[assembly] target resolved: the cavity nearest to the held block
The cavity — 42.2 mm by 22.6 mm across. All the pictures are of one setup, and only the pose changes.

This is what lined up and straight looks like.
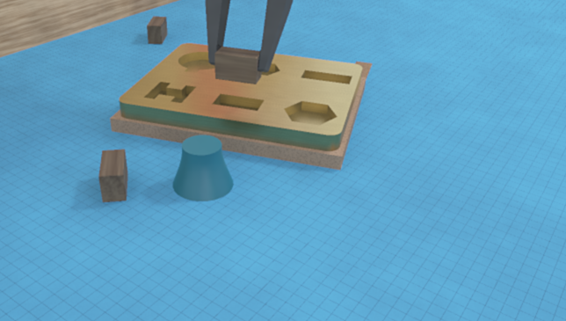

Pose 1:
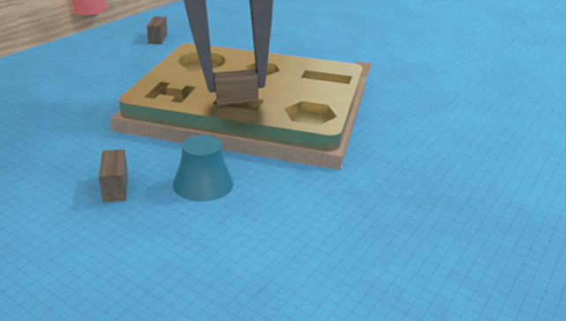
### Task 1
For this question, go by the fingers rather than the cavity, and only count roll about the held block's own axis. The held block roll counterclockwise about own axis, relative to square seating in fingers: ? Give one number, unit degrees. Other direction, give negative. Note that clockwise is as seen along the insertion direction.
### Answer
0
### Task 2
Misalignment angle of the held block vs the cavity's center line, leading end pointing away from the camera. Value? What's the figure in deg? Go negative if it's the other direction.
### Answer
2
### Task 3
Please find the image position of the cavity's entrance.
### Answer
(238, 102)

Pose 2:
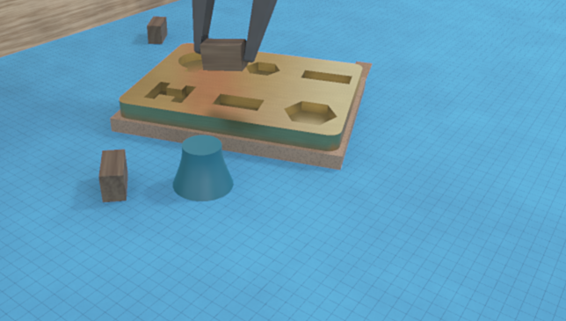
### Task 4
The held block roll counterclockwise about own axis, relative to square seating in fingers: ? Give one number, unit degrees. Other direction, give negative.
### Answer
0
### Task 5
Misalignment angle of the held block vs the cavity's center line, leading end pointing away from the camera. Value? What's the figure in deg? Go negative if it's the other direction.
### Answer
-2
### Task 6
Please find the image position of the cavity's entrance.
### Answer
(238, 102)

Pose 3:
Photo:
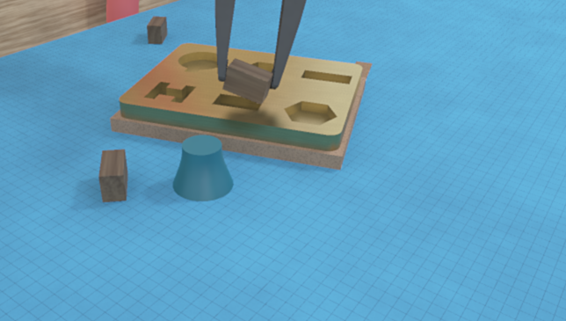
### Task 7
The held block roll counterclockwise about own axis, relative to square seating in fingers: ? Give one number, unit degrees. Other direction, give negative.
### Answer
-18
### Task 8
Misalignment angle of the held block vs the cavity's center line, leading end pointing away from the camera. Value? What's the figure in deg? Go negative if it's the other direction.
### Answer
7
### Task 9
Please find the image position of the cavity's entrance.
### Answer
(238, 102)

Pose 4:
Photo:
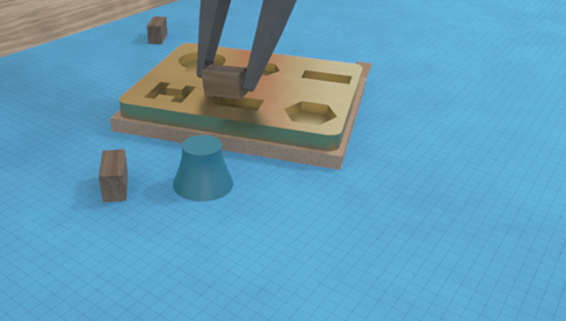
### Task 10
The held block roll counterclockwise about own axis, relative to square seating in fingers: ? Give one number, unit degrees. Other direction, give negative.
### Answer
0
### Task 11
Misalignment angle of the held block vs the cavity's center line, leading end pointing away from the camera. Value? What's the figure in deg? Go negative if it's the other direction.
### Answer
-2
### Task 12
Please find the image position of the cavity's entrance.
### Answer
(238, 102)

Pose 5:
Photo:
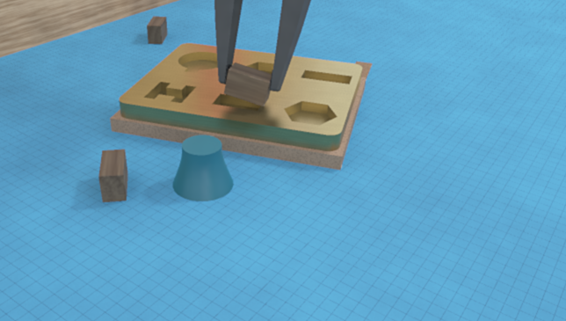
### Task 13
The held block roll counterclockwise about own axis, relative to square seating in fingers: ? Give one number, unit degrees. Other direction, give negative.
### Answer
0
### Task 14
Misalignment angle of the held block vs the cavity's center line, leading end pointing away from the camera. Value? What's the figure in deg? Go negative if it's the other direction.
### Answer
3
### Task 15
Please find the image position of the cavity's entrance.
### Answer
(238, 102)

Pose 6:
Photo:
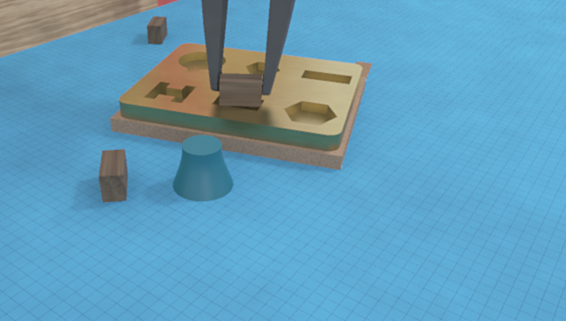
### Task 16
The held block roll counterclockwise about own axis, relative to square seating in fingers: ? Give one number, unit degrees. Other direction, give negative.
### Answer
8
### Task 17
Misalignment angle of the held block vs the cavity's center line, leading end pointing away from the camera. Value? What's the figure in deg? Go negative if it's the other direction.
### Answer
0
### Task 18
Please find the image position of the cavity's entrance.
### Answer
(238, 102)

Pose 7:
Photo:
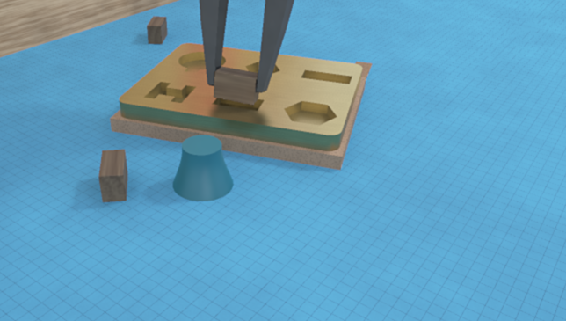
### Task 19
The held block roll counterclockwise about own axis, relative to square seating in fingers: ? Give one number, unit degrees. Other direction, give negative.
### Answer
0
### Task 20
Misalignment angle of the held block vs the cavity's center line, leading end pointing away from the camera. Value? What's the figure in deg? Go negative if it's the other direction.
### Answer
-5
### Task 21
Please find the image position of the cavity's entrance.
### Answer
(238, 102)
